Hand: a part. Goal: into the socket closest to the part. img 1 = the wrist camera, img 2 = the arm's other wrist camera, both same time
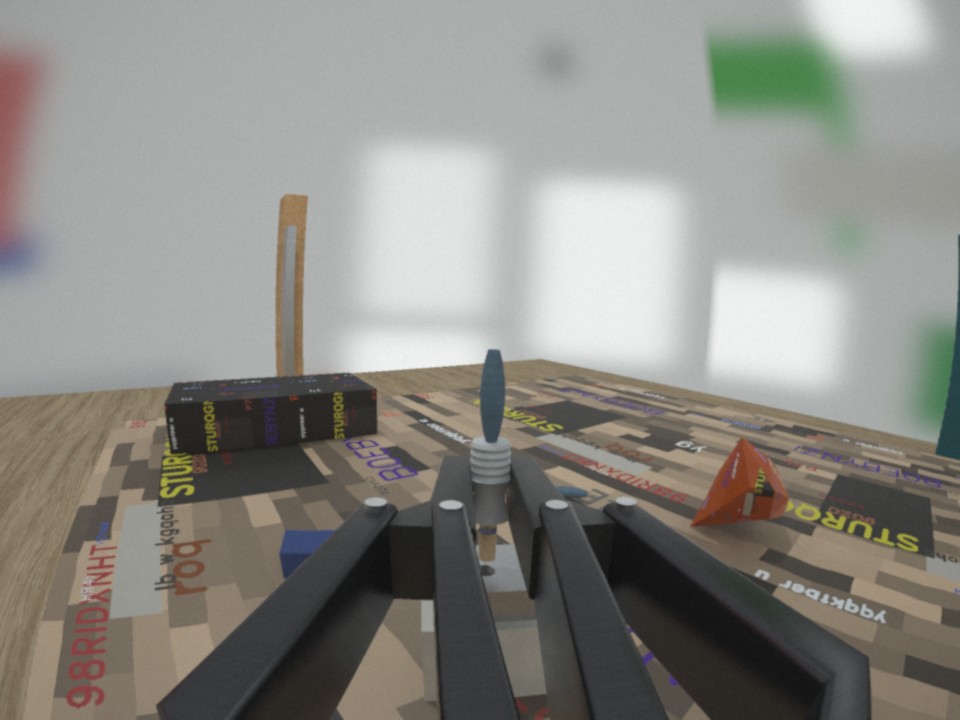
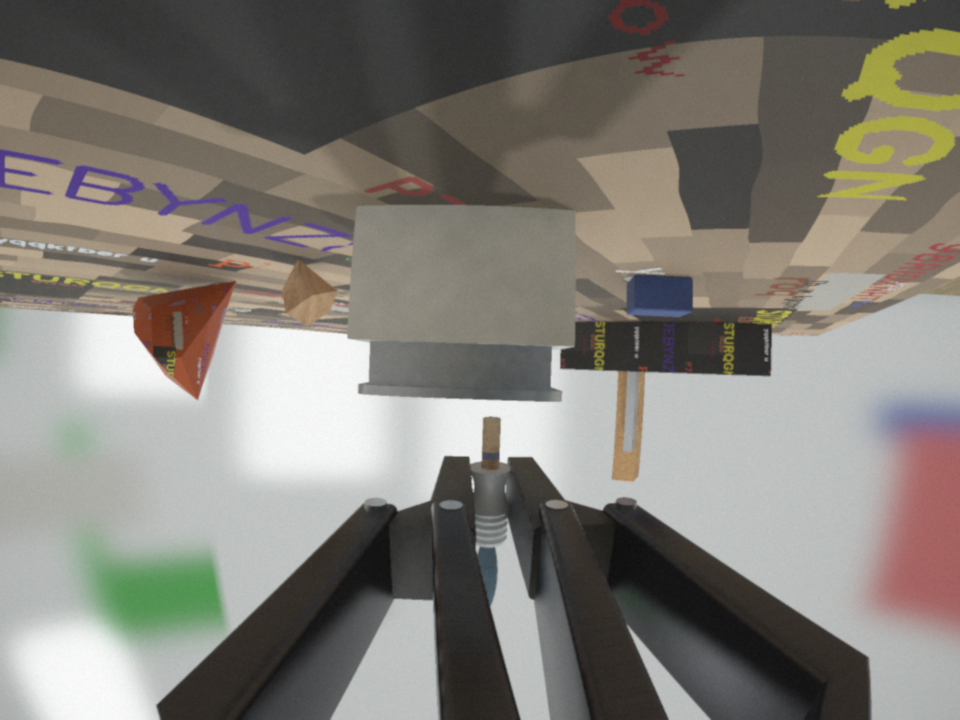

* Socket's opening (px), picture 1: (485, 570)
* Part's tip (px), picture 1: (486, 558)
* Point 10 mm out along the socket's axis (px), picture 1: (487, 544)
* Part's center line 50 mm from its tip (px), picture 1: (492, 397)
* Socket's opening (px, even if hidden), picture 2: (492, 397)
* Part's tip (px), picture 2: (491, 417)
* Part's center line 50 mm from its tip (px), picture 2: (486, 573)
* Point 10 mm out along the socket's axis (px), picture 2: (491, 432)
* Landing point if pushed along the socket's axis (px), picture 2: (492, 397)
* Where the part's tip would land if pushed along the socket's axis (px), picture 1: (486, 572)
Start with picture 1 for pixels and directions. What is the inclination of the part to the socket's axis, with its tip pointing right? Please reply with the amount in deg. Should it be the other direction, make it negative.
+1.0
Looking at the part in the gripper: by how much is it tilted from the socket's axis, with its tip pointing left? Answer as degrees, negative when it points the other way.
-1.0
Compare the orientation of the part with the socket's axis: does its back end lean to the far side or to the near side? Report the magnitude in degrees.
Far side, 4.3°
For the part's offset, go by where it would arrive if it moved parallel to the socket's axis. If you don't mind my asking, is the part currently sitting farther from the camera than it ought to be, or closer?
closer
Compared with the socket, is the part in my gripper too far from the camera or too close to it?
It's too close to the camera.
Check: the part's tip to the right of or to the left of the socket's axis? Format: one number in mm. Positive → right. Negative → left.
+0.2
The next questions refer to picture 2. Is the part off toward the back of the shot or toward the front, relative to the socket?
Toward the front
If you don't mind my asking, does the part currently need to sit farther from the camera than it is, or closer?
farther
